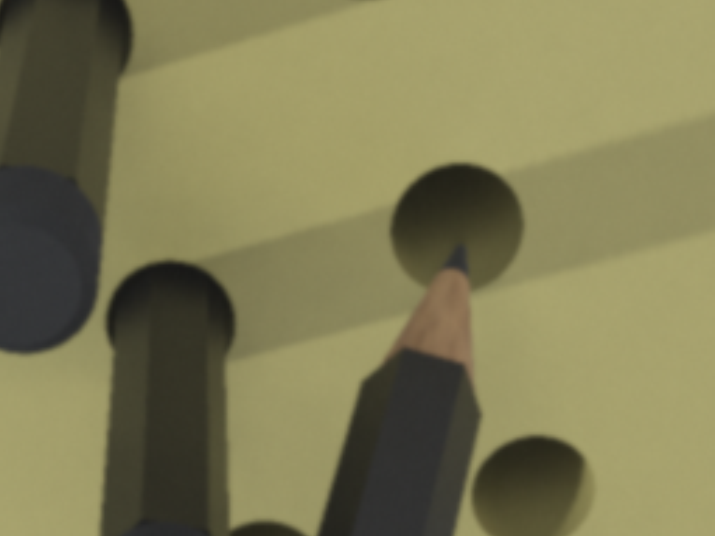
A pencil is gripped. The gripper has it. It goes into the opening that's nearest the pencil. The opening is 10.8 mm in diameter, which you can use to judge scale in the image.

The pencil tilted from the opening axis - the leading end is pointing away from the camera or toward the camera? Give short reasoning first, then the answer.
Leading end at (460, 249)
30 mm back along its center line: (396, 493)
If it were straight, that would be at (502, 404)
The difference has a component of 65.4 px away from the camera
At about 13.47 px/mm, that's 65.4 / 13.47 = 4.9 mm
Its back end leans asin(4.9 / 30) = 9° that way, so its leading end points toward the camera
So: toward
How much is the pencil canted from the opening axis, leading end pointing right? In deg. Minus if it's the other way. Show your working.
Leading end at (460, 249)
30 mm back along its center line: (396, 493)
If it were straight, that would be at (502, 404)
The difference has a component of 126.2 px left
At about 14.77 px/mm, that's 126.2 / 14.77 = 8.5 mm
Its back end leans asin(8.5 / 30) = 16° that way, so its leading end points right
So: 16
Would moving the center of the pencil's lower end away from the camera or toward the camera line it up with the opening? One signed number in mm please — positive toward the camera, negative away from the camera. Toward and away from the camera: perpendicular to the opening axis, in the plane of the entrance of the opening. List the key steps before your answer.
Leading end at (460, 249), opening at (457, 229)
Gap along the axis ≈ 7.4 mm
Pushed straight in, it lands at (452, 217)
Its miss has a component of 12.7 px toward the camera
Scale that way ≈ 12.08 px/mm
Offset = 12.7 / 12.08 = 1.1 mm
So: -1.1
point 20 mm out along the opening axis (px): (481, 322)
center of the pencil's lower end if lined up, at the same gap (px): (465, 261)
